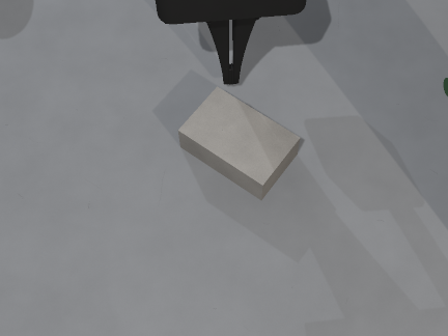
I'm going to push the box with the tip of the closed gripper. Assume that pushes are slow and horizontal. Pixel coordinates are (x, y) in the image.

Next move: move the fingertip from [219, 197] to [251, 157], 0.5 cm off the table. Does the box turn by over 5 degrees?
Yes

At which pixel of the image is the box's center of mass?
[238, 142]

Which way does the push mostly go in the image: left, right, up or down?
up
